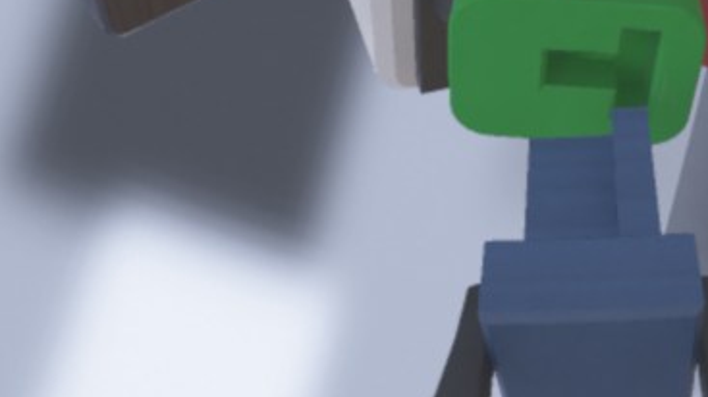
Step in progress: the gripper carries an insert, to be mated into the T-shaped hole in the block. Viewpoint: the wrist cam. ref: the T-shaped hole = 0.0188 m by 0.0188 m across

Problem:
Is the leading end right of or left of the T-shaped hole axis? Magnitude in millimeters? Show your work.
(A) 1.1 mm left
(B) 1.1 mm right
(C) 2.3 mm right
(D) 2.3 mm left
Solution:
Leading end at (588, 152), T-shaped hole at (600, 74)
Gap along the axis ≈ 17.2 mm
Pushed straight in, it lands at (587, 83)
Its miss has a component of 13.2 px left
Scale that way ≈ 5.75 px/mm
Offset = 13.2 / 5.75 = 2.3 mm
Answer: D
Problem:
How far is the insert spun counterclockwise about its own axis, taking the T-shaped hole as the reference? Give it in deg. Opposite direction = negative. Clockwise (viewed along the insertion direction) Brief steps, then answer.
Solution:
Across its leading end, its midline runs from (531, 155) to (646, 150)
Matched to the T-shaped hole, that would run from (530, 149) to (646, 155)
So it's rolled about 8° counterclockwise
Answer: 8
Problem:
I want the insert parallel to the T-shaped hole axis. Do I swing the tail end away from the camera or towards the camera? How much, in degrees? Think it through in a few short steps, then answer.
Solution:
Leading end at (588, 152)
30 mm back along its center line: (593, 311)
If it were straight, that would be at (592, 312)
The difference has a component of 0.7 px towards the camera
At about 4.08 px/mm, that's 0.7 / 4.08 = 0.2 mm
Its tail end leans asin(0.2 / 30) = 0° that way
Answer: 0°
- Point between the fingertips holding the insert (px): (593, 291)
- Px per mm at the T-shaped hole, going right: 5.8
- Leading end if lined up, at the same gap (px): (603, 144)
